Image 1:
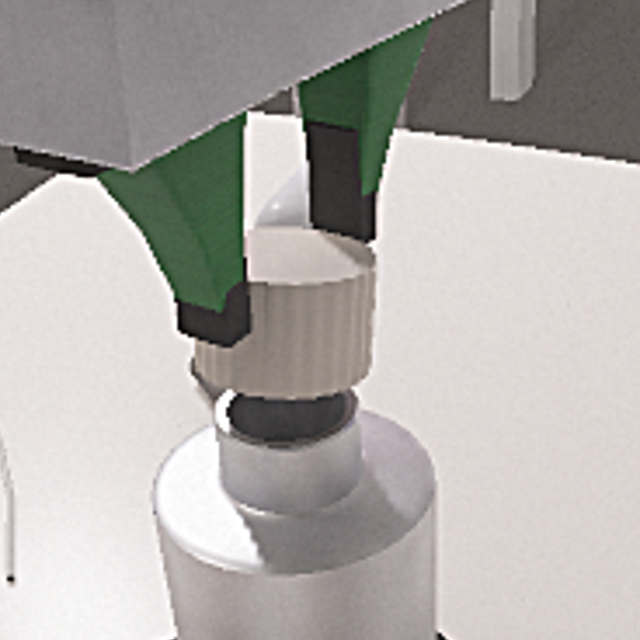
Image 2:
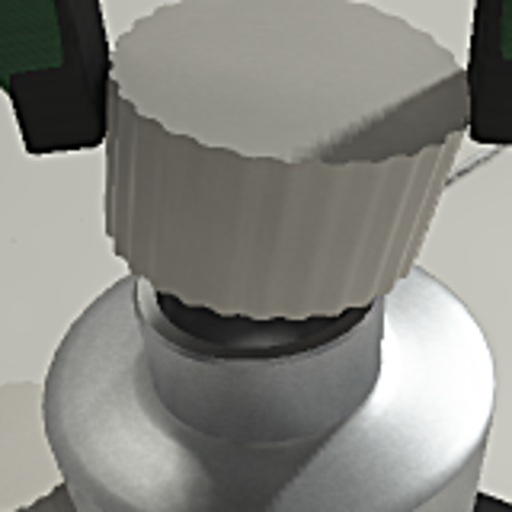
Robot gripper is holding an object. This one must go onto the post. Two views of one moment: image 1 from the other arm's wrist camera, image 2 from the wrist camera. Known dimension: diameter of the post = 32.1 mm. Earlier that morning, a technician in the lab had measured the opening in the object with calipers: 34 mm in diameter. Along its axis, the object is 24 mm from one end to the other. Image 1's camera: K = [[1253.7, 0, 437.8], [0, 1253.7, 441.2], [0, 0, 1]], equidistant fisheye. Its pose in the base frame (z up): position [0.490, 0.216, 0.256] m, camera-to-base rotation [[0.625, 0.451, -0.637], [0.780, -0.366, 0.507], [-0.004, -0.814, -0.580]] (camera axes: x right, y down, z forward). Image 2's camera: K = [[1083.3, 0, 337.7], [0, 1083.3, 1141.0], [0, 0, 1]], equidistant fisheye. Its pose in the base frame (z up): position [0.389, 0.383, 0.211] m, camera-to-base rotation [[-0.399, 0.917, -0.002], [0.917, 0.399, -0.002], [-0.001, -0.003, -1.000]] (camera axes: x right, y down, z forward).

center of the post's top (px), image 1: (286, 406)
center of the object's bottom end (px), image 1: (282, 362)
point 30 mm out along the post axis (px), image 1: (276, 284)
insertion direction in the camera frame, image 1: [0.00, 0.81, 0.58]
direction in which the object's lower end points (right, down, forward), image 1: [-0.08, 0.89, 0.44]
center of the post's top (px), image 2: (258, 277)
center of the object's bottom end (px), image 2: (264, 217)
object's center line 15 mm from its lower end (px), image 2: (282, 127)
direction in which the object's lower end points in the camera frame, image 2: [-0.18, 0.00, 0.98]
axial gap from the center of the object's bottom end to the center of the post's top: 10 mm
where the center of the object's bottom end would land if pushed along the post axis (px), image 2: (269, 273)
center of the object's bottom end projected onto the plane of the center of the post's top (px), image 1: (286, 402)
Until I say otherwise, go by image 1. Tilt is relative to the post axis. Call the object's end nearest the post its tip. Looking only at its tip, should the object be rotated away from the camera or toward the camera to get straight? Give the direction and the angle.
Away from the camera, 8°
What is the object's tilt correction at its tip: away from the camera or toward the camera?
The tip needs 8° away from the camera.
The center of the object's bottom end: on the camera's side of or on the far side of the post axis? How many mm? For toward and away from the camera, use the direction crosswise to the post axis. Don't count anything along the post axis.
2 mm to the far side
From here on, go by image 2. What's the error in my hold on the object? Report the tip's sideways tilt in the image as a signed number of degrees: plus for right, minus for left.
-10°
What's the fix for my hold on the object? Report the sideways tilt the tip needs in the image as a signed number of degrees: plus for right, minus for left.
10°
